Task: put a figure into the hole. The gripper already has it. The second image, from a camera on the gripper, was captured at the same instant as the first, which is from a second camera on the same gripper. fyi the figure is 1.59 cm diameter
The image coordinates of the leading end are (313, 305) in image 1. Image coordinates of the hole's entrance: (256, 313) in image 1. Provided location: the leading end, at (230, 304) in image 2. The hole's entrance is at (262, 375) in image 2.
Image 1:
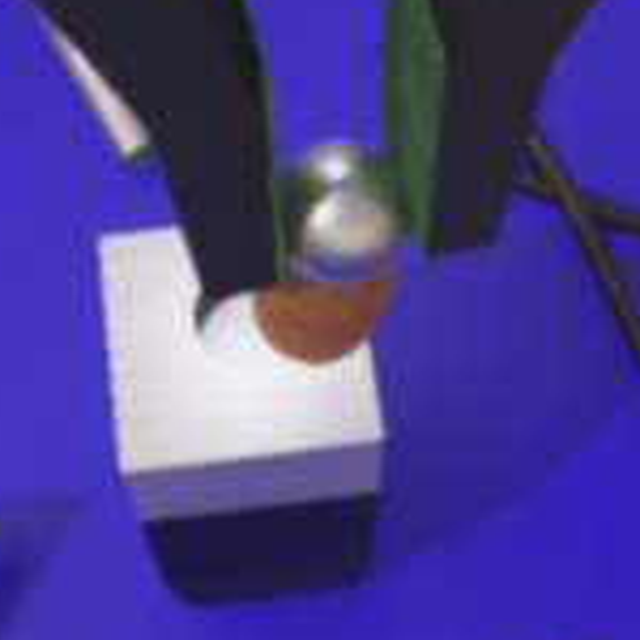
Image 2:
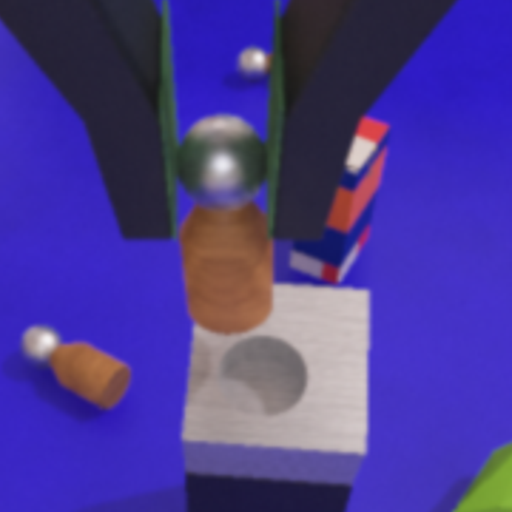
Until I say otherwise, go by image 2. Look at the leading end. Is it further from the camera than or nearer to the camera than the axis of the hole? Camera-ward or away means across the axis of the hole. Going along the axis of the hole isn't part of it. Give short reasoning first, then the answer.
Image 2: leading end at (230, 304), hole at (262, 375)
Image 1: leading end at (313, 305), hole at (256, 313)
Let g be the gap along the axis, d the offset away from image 2's camera, and s the offset to the right in image 2
s ≈ -6.8 mm
In image 2 it looks 12.4 mm out along the axis: 0.44 g + 0.9 d + 0.04 s = 12.4
In image 1 it looks 0.3 mm out along the axis: 0.49 g - 0.87 d - 0.04 s = 0.3
Solving: g = 13.4 mm, d = 7.5 mm
Final answer: Further
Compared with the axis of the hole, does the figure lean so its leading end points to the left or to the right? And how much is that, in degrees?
Right, 3 degrees
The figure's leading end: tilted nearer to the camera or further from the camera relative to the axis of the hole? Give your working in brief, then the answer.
Leading end at (230, 304)
30 mm back along its center line: (222, 169)
If it were straight, that would be at (231, 202)
The difference has a component of 35.8 px further from the camera
At about 5.3 px/mm, that's 35.8 / 5.3 = 6.8 mm
Its tail end leans asin(6.8 / 30) = 13° that way, so its leading end points nearer to the camera
Final answer: Nearer
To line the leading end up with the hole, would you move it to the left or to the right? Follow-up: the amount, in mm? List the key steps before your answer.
Leading end at (230, 304), hole at (262, 375)
Gap along the axis ≈ 13.3 mm
Pushed straight in, it lands at (229, 339)
Its miss has a component of 34.6 px to the left
Scale that way ≈ 5.06 px/mm
Offset = 34.6 / 5.06 = 6.8 mm
Final answer: Right, 6.8 mm
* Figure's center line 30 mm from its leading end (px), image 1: (338, 216)
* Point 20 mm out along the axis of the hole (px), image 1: (248, 231)
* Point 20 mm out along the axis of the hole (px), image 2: (267, 324)
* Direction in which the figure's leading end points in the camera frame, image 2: [0.04, 0.58, 0.81]
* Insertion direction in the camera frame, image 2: [0.00, 0.38, 0.92]
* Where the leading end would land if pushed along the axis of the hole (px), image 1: (314, 355)
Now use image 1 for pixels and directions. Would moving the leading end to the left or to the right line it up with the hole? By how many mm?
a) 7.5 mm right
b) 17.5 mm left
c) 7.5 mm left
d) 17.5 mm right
c
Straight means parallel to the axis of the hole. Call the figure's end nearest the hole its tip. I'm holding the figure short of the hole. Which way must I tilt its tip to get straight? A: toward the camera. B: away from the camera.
A
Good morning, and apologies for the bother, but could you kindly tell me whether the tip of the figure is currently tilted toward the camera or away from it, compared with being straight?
Away
